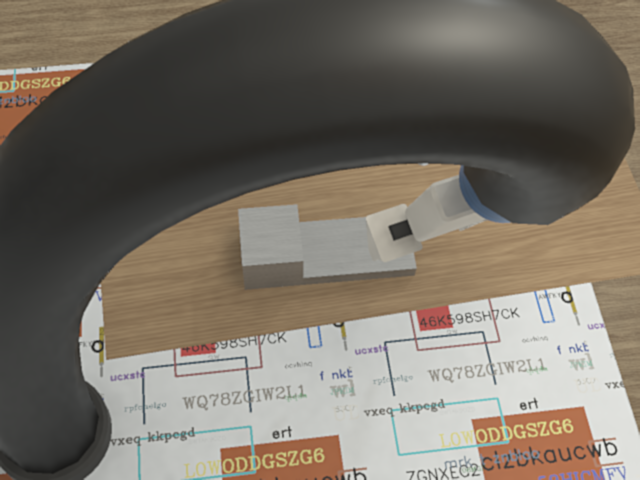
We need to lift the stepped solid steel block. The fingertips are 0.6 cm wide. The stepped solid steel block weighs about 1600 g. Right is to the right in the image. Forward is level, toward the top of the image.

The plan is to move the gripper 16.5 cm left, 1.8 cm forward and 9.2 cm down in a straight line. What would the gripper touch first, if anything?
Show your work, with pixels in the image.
Path of the gripper's tip: (418, 242) to (220, 273)
Height above the table: 8.2 cm to -1.0 cm
After 10.8 cm, a finger hits the stepped solid steel block at (260, 271).
Answer: The stepped solid steel block
